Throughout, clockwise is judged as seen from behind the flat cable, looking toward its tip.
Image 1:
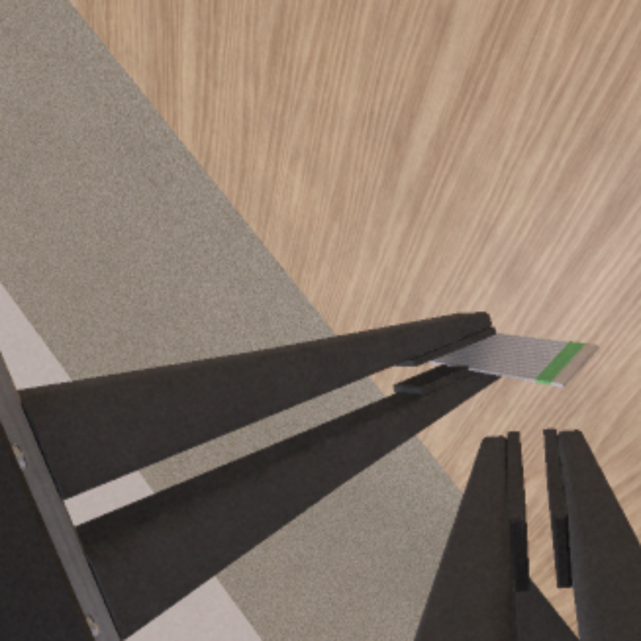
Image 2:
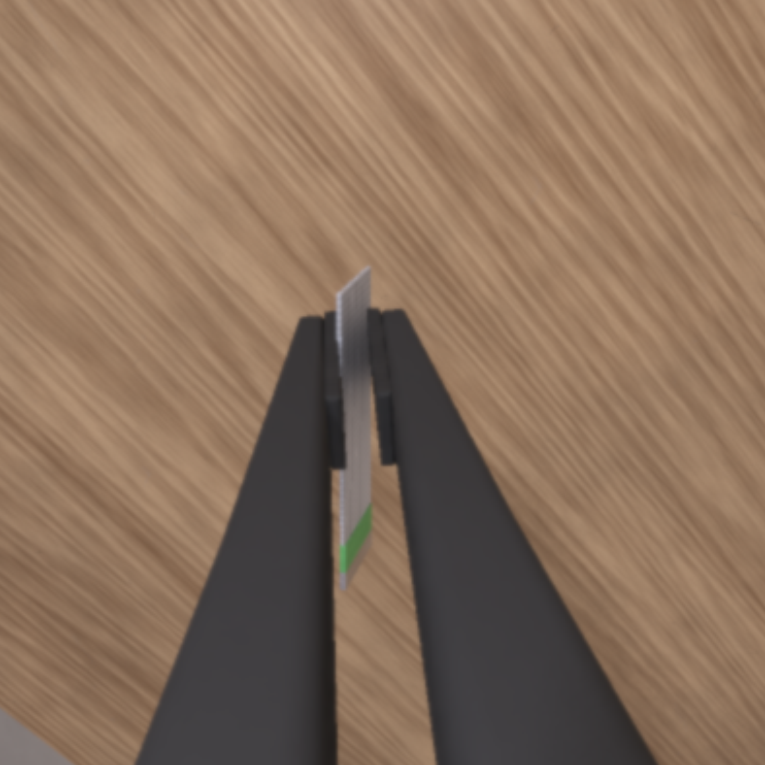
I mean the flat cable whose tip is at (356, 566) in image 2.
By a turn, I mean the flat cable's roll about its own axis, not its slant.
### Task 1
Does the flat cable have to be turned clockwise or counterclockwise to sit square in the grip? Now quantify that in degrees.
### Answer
counterclockwise, 23°
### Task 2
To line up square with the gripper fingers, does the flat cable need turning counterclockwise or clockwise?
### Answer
counterclockwise
